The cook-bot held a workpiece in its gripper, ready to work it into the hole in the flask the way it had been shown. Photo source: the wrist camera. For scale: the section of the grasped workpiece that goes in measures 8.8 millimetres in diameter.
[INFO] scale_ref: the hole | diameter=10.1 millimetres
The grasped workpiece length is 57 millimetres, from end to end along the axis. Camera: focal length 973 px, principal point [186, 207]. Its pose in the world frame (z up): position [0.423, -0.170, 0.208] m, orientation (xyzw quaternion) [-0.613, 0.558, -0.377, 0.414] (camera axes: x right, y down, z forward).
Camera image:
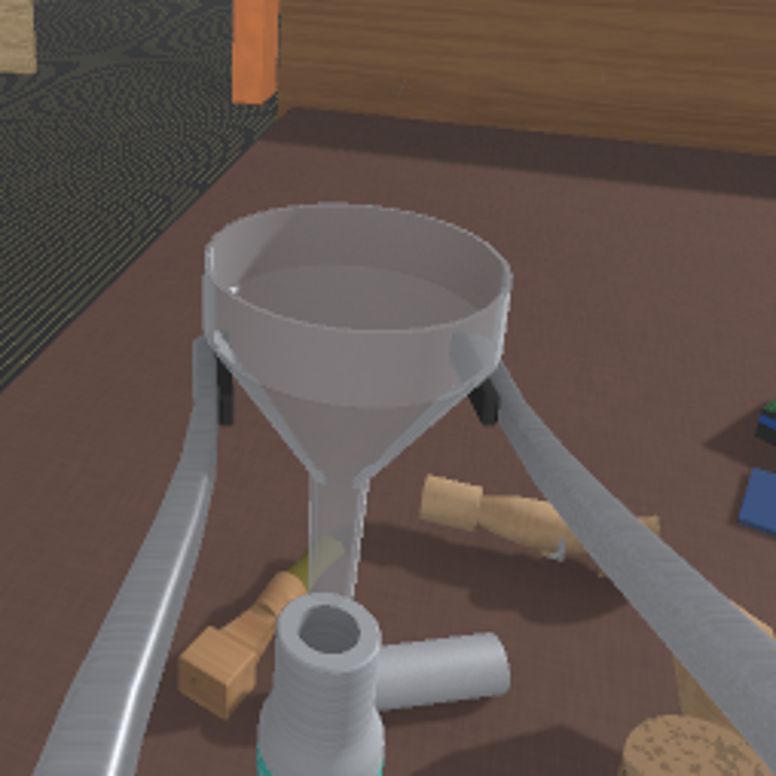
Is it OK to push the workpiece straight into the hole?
Yes. It's lined up and straight, so push it straight in.

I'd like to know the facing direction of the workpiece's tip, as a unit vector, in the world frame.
[0.00, 0.00, -1.00]

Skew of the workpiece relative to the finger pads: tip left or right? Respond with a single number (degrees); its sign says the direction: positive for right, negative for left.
0

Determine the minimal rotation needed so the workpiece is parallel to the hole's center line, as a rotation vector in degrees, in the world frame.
[0, 0, 0]

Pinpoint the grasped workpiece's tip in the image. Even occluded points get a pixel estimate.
[331, 589]

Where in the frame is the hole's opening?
[328, 629]

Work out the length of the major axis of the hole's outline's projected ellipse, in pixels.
64

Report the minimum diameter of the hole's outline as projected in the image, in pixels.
48

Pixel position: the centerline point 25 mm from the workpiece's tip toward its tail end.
[340, 456]

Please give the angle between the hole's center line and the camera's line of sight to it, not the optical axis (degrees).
45

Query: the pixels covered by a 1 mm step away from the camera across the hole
4.8

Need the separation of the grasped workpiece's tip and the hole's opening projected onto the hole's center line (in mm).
8.1

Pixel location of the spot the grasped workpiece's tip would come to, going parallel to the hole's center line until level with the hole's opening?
[328, 629]
